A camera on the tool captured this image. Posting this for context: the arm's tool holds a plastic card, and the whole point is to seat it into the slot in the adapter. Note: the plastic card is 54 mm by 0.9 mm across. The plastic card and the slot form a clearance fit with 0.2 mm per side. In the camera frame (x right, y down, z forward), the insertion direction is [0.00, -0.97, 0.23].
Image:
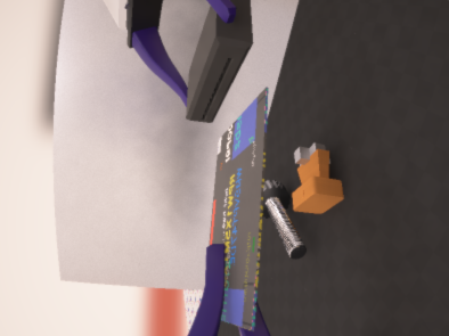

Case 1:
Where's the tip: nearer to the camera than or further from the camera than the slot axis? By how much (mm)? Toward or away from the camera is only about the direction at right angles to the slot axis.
12 mm nearer

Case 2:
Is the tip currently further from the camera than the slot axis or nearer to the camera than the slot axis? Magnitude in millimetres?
12 mm nearer

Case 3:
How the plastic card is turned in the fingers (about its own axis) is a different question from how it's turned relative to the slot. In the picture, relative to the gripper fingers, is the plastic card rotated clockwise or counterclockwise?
It's rotated clockwise.

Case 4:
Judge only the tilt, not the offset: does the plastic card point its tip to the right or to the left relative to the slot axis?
Right

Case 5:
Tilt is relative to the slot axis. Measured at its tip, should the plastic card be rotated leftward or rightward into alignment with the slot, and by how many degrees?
Leftward, 4°

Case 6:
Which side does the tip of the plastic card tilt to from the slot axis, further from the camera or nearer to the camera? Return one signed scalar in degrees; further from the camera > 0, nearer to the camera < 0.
-3

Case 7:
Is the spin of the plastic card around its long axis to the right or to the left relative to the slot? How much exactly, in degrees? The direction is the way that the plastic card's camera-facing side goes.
4° right

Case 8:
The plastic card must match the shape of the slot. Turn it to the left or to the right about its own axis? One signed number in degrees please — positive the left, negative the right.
4
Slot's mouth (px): [215, 93]
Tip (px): [239, 116]
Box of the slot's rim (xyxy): [202, 60, 231, 118]
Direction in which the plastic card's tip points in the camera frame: [0.08, -0.98, 0.19]
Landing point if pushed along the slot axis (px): [239, 78]
